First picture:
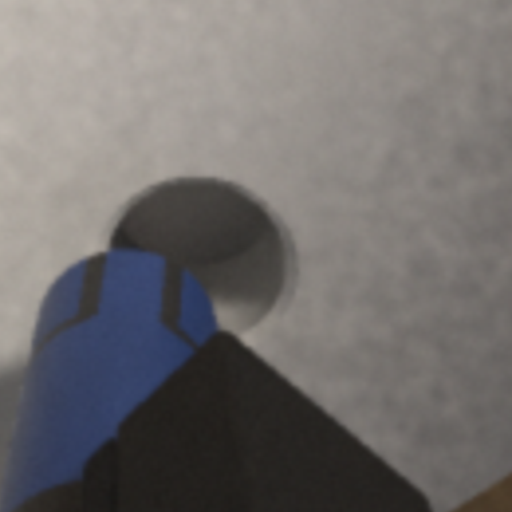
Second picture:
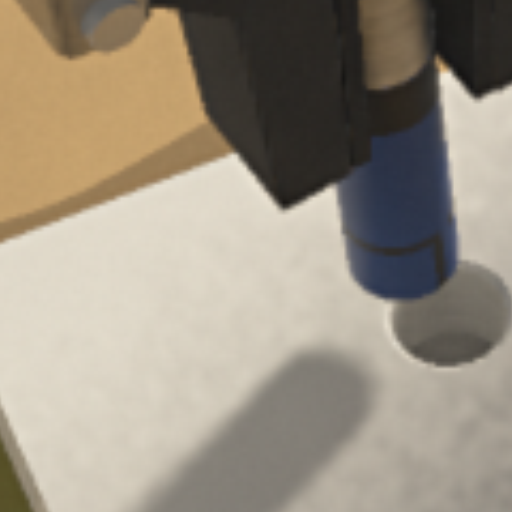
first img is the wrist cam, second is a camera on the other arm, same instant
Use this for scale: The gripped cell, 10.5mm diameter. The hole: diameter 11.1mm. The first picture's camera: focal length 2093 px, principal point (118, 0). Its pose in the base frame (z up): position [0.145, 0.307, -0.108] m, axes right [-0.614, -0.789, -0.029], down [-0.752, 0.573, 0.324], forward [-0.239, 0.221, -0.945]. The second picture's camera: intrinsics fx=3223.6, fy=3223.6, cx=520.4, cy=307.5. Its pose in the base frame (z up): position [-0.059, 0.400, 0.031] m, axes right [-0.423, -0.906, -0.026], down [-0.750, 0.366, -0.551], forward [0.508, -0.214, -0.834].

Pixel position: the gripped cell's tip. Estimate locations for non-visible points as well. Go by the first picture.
(127, 329)
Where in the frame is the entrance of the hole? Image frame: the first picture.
(196, 270)
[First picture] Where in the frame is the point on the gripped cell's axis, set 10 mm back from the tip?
(117, 416)
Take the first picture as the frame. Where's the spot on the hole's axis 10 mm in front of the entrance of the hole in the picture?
(197, 348)
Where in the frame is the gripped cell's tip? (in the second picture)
(403, 257)
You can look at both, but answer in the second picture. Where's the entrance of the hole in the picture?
(449, 313)
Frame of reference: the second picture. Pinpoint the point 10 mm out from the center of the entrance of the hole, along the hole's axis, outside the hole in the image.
(444, 253)
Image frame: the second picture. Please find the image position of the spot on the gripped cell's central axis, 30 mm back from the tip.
(374, 53)
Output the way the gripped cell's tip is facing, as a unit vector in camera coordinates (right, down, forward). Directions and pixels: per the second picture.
[0.05, 0.57, 0.82]
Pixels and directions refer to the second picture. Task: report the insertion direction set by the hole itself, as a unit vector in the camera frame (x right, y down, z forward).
[0.03, 0.55, 0.83]
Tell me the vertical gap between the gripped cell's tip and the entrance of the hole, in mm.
8.0 mm
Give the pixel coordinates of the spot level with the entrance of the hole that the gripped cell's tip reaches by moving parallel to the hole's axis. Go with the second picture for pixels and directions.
(408, 305)
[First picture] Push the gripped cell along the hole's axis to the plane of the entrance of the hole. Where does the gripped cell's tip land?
(130, 267)
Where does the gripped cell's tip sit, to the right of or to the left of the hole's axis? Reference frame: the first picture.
Left
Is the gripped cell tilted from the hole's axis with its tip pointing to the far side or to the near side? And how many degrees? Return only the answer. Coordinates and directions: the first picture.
Far side, 0.9 degrees
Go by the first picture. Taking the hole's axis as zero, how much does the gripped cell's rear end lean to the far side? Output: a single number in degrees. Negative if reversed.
-0.9
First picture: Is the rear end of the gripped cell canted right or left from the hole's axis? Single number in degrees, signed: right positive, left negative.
-1.7
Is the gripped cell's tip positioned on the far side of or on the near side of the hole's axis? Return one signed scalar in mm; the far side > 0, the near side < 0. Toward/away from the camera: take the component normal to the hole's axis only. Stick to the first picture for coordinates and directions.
-0.1
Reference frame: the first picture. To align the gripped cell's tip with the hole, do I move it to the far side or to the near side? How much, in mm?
Far side, 0.1 mm
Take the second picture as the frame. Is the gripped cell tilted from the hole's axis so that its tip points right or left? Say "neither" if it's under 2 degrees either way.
neither
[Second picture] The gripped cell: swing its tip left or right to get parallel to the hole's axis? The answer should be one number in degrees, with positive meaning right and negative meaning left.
-1.4
